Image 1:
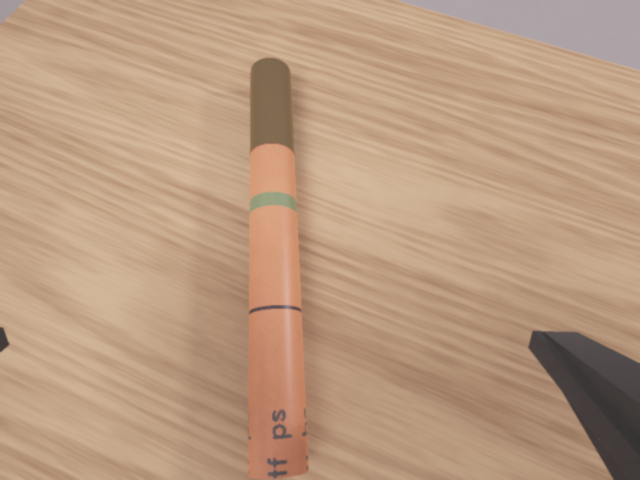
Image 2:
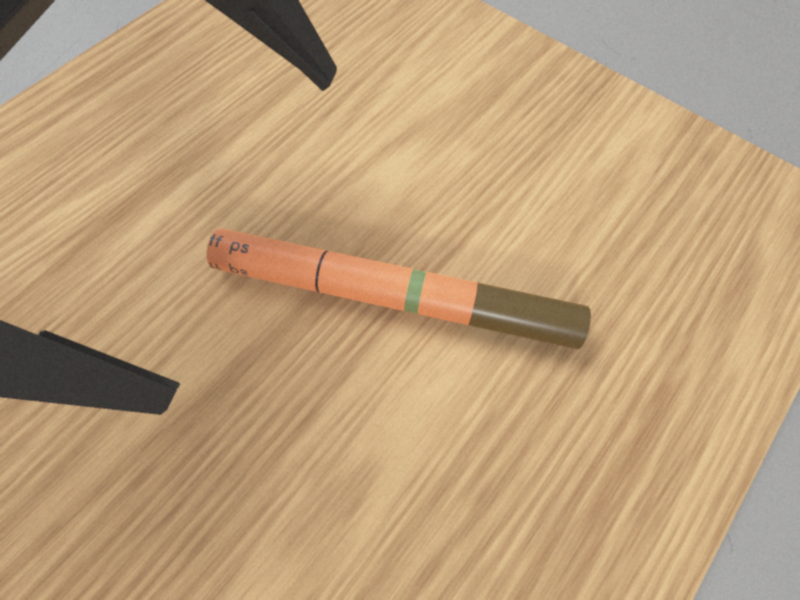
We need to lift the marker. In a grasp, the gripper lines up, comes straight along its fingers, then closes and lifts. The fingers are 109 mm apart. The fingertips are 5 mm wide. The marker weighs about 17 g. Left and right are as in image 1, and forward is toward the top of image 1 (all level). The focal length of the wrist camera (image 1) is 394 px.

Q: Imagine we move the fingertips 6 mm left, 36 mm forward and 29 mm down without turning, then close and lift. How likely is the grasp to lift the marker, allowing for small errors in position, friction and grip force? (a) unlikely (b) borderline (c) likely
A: b

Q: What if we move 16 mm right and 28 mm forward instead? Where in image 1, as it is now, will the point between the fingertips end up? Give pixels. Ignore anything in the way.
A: (342, 218)
